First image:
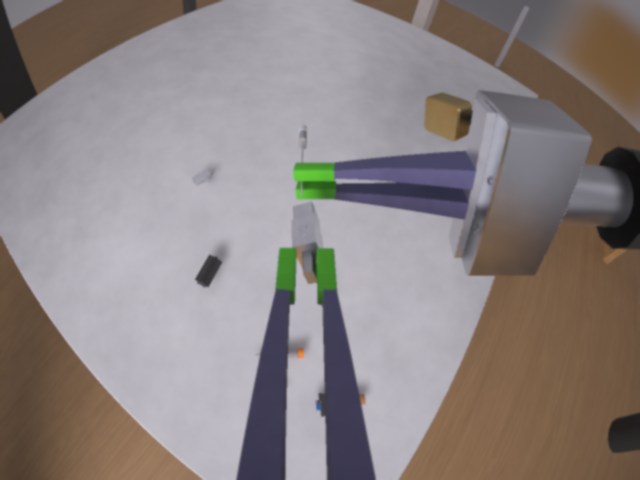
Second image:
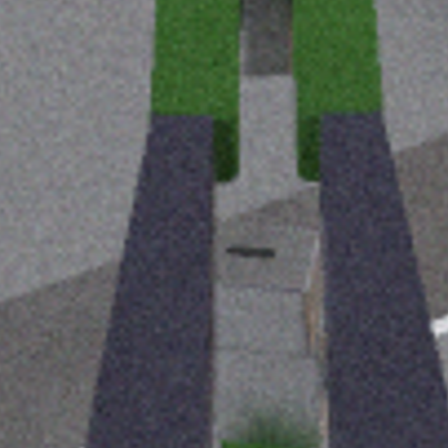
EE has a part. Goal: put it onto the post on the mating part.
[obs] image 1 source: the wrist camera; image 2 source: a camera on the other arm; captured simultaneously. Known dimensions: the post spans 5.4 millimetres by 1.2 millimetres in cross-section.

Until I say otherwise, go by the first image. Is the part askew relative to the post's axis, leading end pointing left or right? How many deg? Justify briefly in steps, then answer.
Leading end at [306, 213]
30 mm back along its center line: [309, 256]
If it were straight, that would be at [306, 255]
The difference has a component of 2.6 px right
At about 2.22 px/mm, that's 2.6 / 2.22 = 1.2 mm
Its back end leans asin(1.2 / 30) = 2° that way, so its leading end points left
Answer: left, 2 degrees
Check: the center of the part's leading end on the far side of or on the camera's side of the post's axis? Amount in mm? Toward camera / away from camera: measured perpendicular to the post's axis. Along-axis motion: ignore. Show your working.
The first image: leading end at [306, 213], post at [301, 191]
The second image: leading end at [251, 252], post at [268, 74]
Let g be the gap along the axis, d the offset away from the first image's camera, and s the offset to the right in the first image
s ≈ 2.8 mm
In the first image it looks 11.4 mm out along the axis: 0.57 g + 0.82 d - 0.01 s = 11.4
In the second image it looks 20.3 mm out along the axis: 0.75 g - 0.06 d + 0.66 s = 20.3
Solving: g = 24.4 mm, d = -3.0 mm
Answer: camera's side, 3.0 mm
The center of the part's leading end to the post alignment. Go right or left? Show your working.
Leading end at [306, 213], post at [301, 191]
Gap along the axis ≈ 24.2 mm
Pushed straight on, it lands at [306, 187]
Its miss has a component of 4.9 px right
Scale that way ≈ 1.74 px/mm
Offset = 4.9 / 1.74 = 2.8 mm
Answer: left
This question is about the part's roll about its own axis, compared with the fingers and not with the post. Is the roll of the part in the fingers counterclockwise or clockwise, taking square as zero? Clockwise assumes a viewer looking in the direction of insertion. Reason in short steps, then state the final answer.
Across its leading end, its midline runs from [296, 216] to [316, 211]
Square in the fingers, that would run from [296, 214] to [316, 213]
So it's rolled about 17° counterclockwise
Answer: counterclockwise
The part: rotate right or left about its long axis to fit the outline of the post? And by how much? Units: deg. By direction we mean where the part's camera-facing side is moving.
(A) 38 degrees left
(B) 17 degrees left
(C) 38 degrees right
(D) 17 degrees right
D
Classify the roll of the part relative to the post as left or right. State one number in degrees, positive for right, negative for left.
-17
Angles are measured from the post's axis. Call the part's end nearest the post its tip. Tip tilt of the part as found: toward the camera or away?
As found, the tip is tilted 2° toward the camera.
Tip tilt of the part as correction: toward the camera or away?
As correction, the tip should be tilted 2° away from the camera.
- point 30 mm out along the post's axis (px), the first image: [300, 225]
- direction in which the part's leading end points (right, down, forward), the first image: [-0.07, -0.70, 0.71]
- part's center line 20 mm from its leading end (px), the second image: [262, 363]
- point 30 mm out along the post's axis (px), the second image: [273, 264]
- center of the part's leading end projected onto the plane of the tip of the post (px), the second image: [244, 95]
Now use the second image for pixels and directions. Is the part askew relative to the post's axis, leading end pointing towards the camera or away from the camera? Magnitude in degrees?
away, 2 degrees
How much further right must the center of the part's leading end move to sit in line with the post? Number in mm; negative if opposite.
2.5
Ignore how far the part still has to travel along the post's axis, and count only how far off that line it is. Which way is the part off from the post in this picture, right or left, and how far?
Left, 2.5 mm
